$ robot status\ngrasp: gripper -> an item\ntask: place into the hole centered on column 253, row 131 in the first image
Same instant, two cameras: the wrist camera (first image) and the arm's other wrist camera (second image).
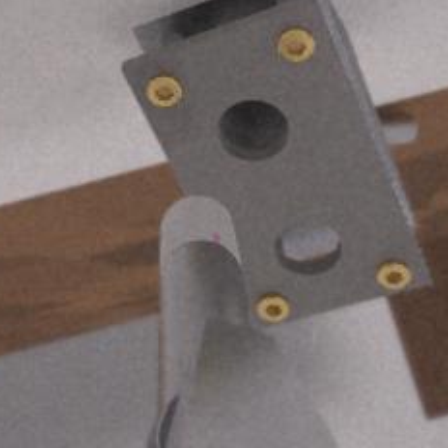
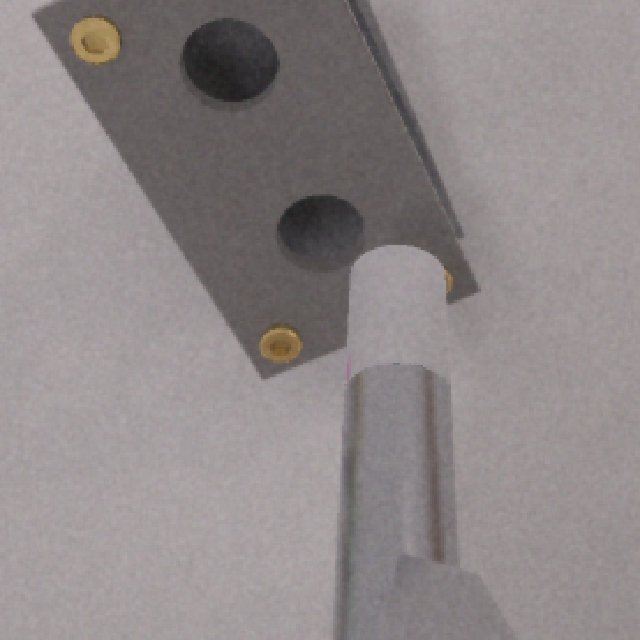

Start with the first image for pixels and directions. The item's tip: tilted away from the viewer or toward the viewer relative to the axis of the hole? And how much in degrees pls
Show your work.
If it were straight, the item would be seen about 40° from end-on
It's seen about 24° from end-on
Its rear end leans 40 - 24 = 16° toward the viewer, so its tip points away from the viewer
Answer: Away, 16°
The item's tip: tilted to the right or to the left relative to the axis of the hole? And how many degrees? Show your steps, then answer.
Tip at (197, 229)
20 mm back along its center line: (203, 299)
If it were straight, that would be at (187, 340)
The difference has a component of 15.1 px to the right
At about 8.32 px/mm, that's 15.1 / 8.32 = 1.8 mm
Its rear end leans asin(1.8 / 20) = 5° that way, so its tip points to the left
Answer: Left, 5°
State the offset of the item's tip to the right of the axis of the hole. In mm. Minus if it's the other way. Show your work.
Tip at (197, 229), hole at (253, 131)
Gap along the axis ≈ 18.4 mm
Pushed straight in, it lands at (203, 155)
Its miss has a component of 48.6 px to the left
Scale that way ≈ 6.03 px/mm
Offset = 48.6 / 6.03 = 8.1 mm
Answer: -8.1
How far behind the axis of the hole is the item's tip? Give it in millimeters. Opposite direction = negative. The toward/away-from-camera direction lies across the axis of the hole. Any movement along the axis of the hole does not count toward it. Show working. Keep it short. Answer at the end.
The first image: tip at (197, 229), hole at (253, 131)
The second image: tip at (397, 274), hole at (321, 234)
Let g be the gap along the axis, d the offset away from the first image's camera, and s the offset to the right in the first image
s ≈ -8.1 mm
In the first image it looks 14.1 mm out along the axis: 0.54 g + 0.84 d + 0.05 s = 14.1
In the second image it looks 4.9 mm out along the axis: 0.5 g - 0.86 d - 0.03 s = 4.9
Solving: g = 18.5 mm, d = 5.4 mm
Answer: 5.4
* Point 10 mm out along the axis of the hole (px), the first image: (253, 167)
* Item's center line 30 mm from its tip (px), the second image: (397, 540)
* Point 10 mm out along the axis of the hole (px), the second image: (323, 276)
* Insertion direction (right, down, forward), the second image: [-0.08, -0.42, 0.90]
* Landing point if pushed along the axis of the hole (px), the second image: (383, 197)
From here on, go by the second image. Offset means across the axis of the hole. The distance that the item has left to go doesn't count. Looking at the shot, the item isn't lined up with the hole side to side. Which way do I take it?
Left
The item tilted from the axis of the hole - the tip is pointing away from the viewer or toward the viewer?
Toward
